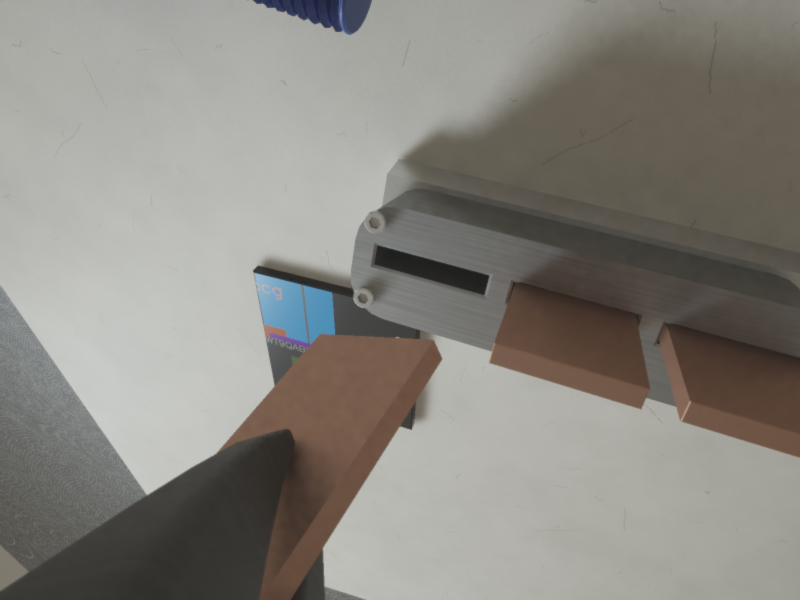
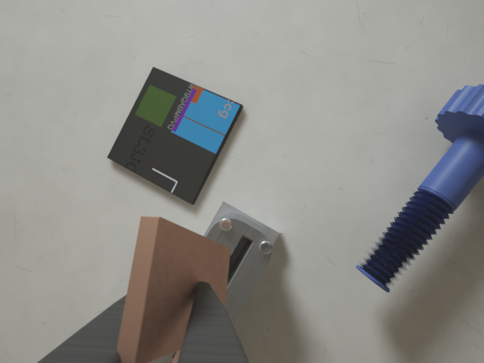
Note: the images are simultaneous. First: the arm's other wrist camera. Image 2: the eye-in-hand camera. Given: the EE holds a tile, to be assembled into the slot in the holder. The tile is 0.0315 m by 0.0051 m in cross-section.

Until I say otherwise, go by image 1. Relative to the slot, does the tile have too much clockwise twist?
No.
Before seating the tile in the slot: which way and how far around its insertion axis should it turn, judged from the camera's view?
clockwise 27°
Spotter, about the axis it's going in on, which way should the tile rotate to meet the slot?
Clockwise
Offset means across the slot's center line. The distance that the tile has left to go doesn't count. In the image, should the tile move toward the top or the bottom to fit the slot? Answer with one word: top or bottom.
top
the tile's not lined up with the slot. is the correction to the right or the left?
to the right
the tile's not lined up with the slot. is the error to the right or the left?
to the left
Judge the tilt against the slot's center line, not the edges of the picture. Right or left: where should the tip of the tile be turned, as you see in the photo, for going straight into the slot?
left
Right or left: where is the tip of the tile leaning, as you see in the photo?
right
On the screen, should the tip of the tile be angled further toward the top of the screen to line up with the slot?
No
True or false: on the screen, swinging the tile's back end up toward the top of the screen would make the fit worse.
False
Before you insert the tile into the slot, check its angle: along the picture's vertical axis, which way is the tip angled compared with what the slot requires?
Up
